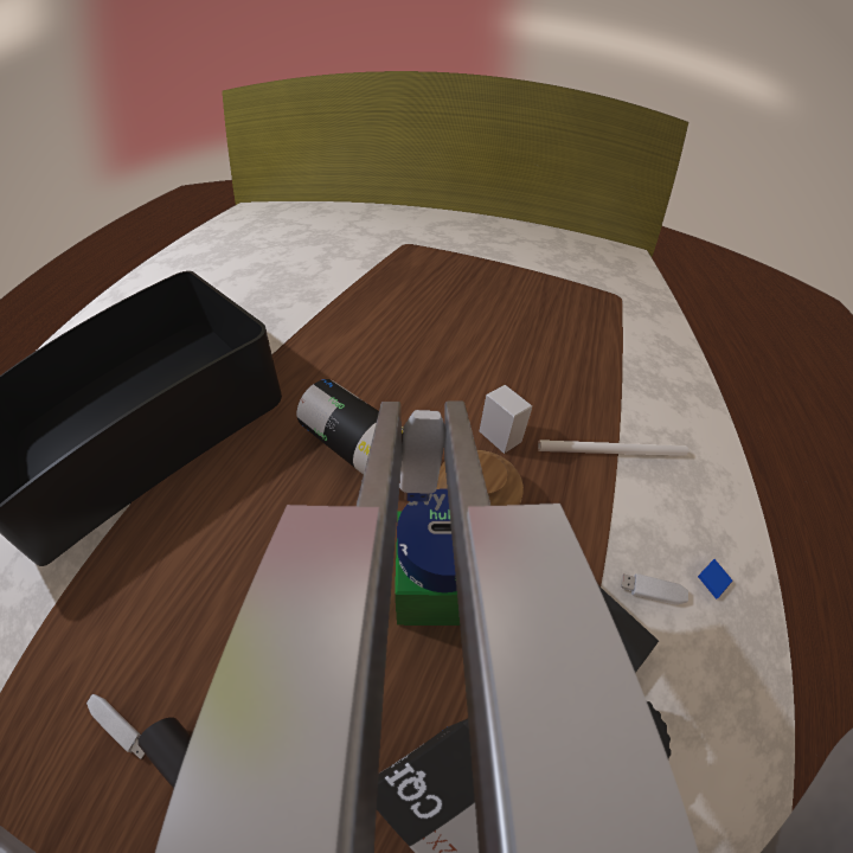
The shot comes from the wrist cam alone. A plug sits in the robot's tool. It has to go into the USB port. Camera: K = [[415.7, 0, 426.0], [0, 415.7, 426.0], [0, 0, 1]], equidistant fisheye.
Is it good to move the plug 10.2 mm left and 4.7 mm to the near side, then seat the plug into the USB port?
No. That move goes the wrong way. Tilt the plug's tail end 2.4° left, pivoting on its tip. Move the plug 10.2 mm right and 4.7 mm to the near side. Then push it straight in.
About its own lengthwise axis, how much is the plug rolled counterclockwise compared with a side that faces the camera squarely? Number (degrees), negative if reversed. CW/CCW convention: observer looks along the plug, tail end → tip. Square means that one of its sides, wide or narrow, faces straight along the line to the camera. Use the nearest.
5.4
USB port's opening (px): (443, 527)
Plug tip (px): (416, 498)
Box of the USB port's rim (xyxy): [431, 523, 456, 531]
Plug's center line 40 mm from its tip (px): (426, 415)
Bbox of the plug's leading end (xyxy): [404, 495, 428, 502]
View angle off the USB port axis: 30.0°
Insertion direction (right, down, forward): [-0.04, 0.69, 0.72]
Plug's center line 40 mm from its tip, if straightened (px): (420, 414)
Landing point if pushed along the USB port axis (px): (416, 513)
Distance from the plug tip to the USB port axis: 11.2 mm
